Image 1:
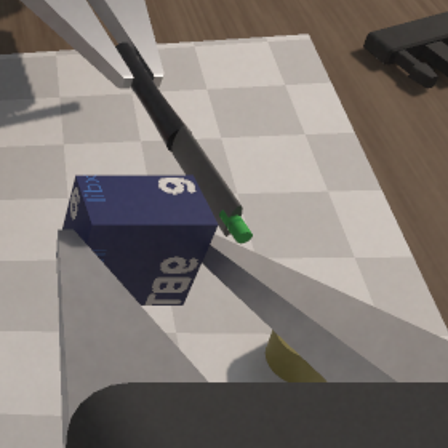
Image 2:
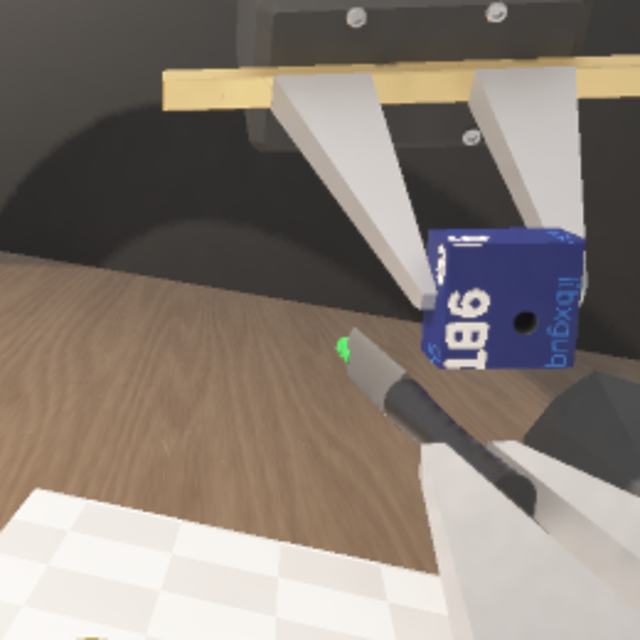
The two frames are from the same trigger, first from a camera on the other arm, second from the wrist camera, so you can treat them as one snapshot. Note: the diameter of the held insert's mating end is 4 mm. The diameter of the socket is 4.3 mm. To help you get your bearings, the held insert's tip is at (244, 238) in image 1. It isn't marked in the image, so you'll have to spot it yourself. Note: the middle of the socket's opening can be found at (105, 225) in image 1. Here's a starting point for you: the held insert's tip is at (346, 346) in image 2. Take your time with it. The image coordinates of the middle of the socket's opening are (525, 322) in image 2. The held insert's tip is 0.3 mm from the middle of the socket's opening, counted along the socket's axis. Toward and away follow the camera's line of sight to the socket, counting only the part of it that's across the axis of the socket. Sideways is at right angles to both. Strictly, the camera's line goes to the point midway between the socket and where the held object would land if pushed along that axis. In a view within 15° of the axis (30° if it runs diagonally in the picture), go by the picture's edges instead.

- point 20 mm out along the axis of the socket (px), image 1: (85, 169)
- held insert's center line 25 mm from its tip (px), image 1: (199, 170)
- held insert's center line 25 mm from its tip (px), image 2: (382, 381)
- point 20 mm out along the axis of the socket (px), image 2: (561, 347)
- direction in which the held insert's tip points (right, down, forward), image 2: [0.00, -0.29, 0.96]
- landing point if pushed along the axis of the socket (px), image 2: (346, 346)
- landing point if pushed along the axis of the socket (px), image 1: (244, 238)

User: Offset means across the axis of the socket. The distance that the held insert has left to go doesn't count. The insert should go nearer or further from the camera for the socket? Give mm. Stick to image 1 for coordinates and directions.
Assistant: Nearer, 21 mm.

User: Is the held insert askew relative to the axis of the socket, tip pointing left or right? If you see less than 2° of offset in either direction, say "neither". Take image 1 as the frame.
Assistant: right

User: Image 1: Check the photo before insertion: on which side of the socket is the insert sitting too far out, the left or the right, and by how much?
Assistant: The right, 27 mm

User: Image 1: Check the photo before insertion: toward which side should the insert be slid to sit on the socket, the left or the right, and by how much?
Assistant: The left, 27 mm

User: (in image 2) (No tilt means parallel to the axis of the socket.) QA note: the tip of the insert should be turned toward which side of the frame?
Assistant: Right

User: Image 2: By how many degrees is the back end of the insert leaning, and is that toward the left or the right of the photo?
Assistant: 5°, toward the right.
